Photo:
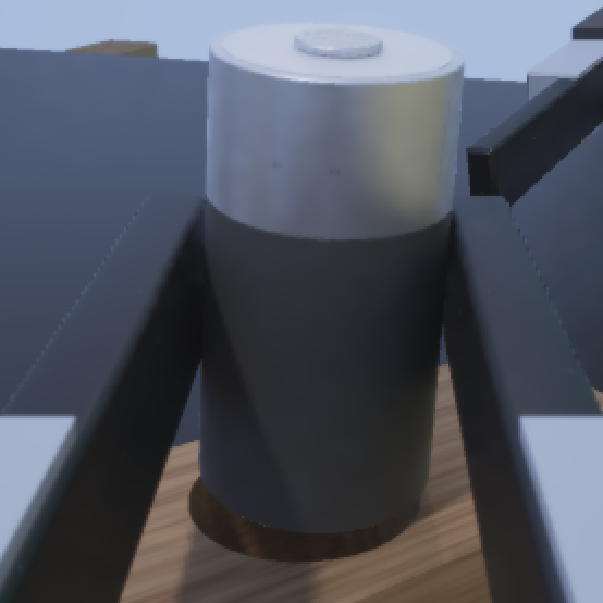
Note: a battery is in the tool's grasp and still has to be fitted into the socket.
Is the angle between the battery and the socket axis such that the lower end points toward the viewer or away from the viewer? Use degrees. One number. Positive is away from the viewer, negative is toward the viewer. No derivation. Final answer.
5
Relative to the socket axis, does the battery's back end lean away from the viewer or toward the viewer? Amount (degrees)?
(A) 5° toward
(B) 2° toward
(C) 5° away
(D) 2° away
A
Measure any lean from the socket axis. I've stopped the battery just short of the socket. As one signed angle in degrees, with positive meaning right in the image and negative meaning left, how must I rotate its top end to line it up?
-3°
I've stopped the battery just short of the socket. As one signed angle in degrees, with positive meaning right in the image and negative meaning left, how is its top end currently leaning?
3°
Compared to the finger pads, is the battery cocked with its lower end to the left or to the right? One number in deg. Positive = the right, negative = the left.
-3
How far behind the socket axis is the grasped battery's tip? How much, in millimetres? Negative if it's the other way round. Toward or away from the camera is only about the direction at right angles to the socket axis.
1
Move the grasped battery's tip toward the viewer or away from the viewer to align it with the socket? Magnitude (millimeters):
Toward, 1 mm
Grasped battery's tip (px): (314, 462)
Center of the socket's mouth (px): (305, 494)
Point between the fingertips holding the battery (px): (326, 265)
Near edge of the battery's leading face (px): (315, 535)
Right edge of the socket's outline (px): (421, 491)
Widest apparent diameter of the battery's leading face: 230 px
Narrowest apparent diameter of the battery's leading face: 133 px
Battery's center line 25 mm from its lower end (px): (323, 302)
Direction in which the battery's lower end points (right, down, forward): [-0.06, 0.96, 0.26]
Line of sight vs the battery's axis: 57°
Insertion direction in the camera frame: [0.00, 0.98, 0.18]
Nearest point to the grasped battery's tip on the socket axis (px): (305, 464)
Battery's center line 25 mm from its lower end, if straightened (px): (313, 296)
